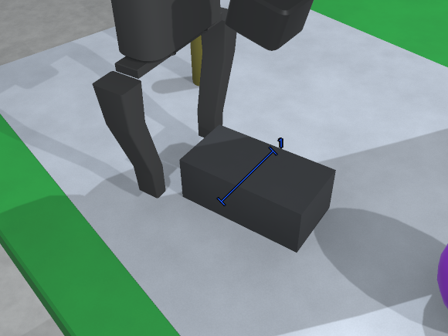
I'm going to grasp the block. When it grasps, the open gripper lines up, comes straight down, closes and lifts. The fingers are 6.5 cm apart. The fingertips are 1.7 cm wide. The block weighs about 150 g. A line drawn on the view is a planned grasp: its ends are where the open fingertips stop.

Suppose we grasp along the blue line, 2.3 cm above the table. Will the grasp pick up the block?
Yes
